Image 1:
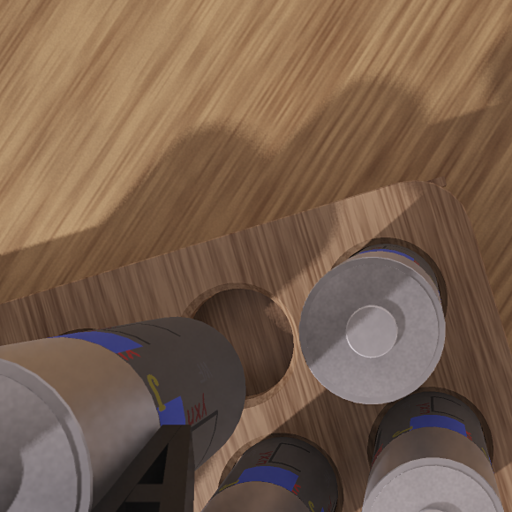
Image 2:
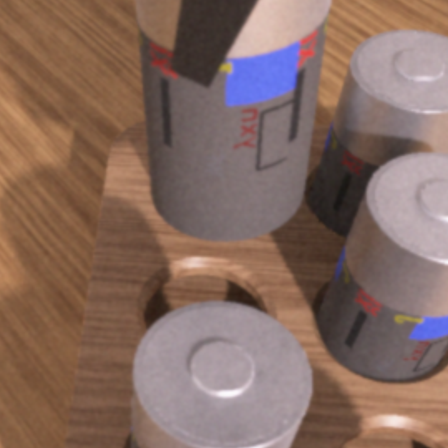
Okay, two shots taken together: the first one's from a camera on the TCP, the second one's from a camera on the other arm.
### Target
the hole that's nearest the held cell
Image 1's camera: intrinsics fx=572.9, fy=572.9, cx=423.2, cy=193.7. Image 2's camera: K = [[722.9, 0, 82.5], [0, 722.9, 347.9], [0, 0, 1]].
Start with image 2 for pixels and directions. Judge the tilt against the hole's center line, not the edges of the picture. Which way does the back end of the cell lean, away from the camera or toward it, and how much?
Away from the camera, 2 degrees.
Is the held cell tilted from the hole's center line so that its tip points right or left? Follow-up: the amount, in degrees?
6° right
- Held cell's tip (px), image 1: (172,392)
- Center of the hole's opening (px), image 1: (236,345)
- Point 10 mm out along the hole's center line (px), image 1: (224,354)
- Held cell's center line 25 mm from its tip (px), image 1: (112,420)
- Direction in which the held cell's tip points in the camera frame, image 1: [-0.01, 0.14, 0.99]
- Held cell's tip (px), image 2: (226,188)
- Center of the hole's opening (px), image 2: (206,310)
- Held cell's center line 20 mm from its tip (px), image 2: (228,112)
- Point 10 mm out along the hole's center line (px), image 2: (209,287)
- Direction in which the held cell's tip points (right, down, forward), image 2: [0.14, 0.58, 0.80]
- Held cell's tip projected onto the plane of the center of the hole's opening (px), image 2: (205,309)
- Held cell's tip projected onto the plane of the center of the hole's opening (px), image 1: (237,345)
